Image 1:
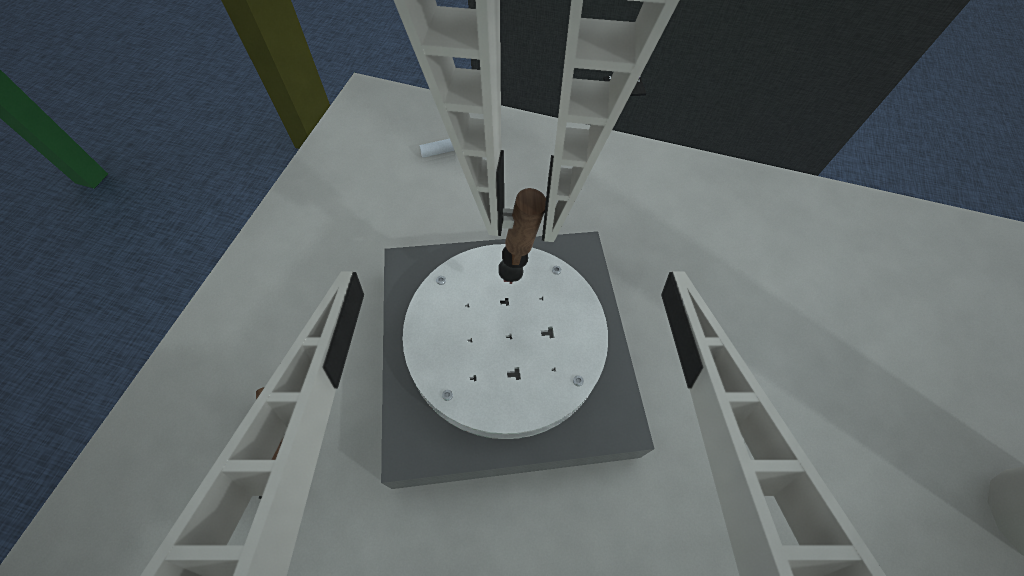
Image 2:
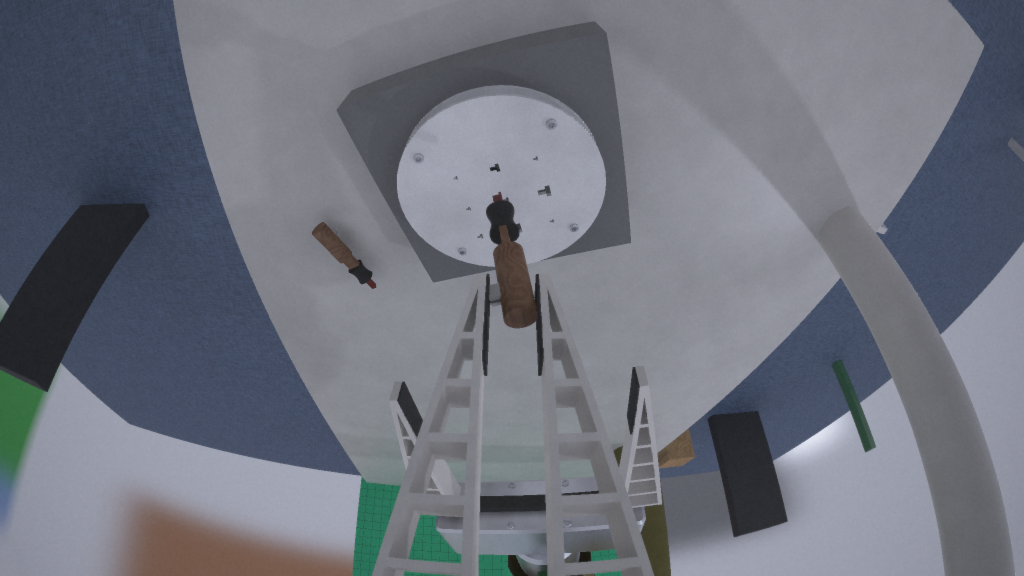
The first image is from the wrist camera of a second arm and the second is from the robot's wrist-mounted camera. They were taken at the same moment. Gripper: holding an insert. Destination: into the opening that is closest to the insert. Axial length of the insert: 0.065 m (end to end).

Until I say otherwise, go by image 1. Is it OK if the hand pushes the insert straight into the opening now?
No. Tilt the insert's back end 6° left and 3° away from the camera, pivoting on its leading end. Turn it 4° counterclockwise, as seen from its back end. Shift the insert 1.2 mm left. Then guide it straight in.
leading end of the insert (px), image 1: (507,280)
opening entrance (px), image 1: (504,302)
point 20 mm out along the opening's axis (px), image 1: (505,283)
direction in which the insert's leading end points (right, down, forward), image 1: [-0.14, 0.43, 0.89]
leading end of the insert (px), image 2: (497,196)
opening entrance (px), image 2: (494,168)
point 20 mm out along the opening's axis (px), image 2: (494,192)
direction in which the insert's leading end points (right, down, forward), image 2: [-0.15, -0.77, 0.62]
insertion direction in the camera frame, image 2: [-0.03, -0.75, 0.66]
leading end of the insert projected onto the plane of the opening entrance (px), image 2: (497,168)
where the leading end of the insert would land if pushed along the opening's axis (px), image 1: (506,302)
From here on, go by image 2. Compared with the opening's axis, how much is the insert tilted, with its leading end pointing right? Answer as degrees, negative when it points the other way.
-7
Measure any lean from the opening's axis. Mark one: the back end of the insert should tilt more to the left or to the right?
left
